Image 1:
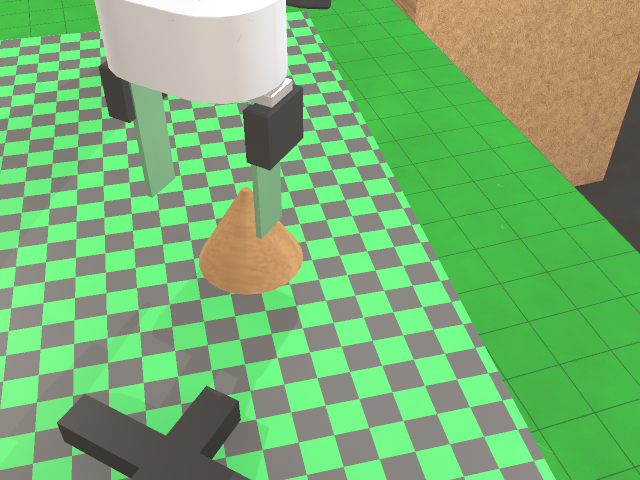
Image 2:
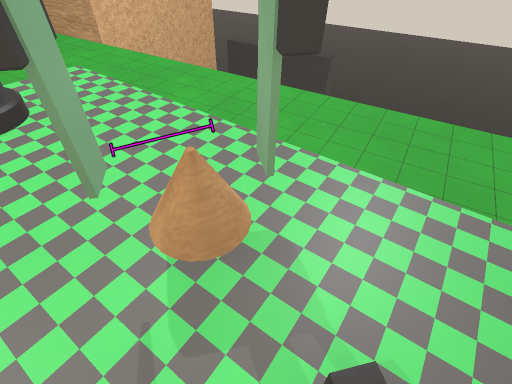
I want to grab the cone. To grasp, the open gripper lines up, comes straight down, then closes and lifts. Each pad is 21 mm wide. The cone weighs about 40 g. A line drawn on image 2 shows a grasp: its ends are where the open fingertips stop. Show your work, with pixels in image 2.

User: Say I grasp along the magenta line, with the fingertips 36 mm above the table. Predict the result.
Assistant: Open fingertips: [112, 149] and [211, 125]
Way in: clear.
Between the pads: nothing. They close 28 mm to the side of it.
Answer: The fingers miss it, and close on air.
